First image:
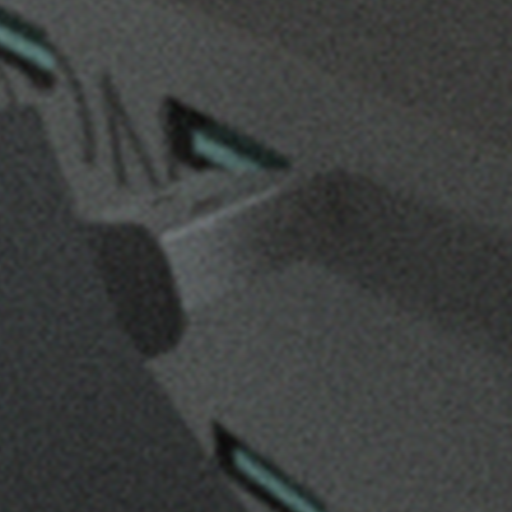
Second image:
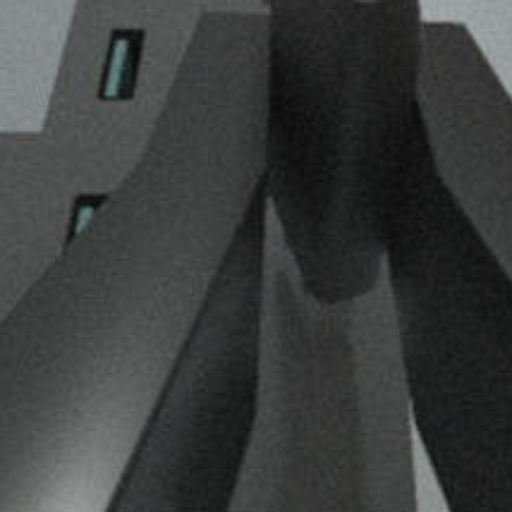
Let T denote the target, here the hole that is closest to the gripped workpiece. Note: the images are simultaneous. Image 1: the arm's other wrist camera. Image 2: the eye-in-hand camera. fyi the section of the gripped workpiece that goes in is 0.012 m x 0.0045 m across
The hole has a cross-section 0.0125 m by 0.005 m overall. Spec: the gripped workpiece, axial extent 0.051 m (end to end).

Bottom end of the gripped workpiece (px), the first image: (273, 204)
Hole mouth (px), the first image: (229, 159)
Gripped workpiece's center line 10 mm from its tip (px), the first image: (131, 265)
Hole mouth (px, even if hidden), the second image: (315, 242)
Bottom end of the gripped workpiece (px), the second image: (311, 284)
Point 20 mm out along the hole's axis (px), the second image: (312, 133)
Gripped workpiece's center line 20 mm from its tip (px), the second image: (323, 176)
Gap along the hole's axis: 1 mm
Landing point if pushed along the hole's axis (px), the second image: (311, 289)
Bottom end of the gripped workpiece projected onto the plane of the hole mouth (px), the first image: (288, 197)
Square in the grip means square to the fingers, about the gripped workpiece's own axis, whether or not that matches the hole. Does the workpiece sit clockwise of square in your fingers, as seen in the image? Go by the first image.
No
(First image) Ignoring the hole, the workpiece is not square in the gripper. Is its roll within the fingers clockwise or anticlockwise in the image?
Anticlockwise
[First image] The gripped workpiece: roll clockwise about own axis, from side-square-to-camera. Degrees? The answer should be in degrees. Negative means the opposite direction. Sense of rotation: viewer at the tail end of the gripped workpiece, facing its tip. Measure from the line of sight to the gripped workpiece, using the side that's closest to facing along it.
+13.9
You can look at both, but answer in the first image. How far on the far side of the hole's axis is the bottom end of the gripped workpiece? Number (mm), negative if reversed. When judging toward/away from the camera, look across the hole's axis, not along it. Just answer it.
-4
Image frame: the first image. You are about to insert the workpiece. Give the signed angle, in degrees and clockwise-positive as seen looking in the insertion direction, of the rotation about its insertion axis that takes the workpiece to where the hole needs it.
+21.6°
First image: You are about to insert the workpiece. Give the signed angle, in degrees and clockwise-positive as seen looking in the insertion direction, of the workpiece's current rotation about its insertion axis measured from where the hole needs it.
-21.6°
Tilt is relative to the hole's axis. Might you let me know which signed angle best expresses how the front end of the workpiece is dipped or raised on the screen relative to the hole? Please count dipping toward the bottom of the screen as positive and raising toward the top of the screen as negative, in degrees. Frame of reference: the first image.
+3.0°
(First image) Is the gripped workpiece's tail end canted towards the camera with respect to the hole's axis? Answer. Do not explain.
Yes
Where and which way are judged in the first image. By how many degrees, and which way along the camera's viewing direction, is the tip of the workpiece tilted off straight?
3.0° away from the camera
